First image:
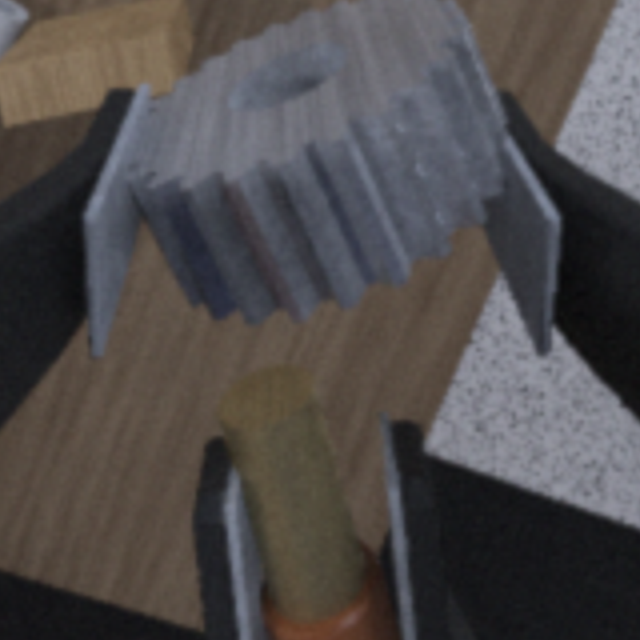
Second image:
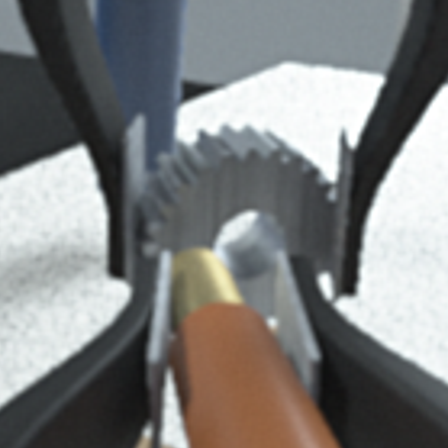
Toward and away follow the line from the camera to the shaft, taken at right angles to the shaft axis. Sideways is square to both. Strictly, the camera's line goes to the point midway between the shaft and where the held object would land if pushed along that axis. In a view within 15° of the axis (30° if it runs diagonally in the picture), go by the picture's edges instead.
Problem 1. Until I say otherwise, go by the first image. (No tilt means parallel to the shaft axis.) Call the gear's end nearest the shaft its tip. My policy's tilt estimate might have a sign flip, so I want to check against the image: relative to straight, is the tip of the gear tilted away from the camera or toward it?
The tip is tilted away from the camera.

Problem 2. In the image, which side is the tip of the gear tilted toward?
Right

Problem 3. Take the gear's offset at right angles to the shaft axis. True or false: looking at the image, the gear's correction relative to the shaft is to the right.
False
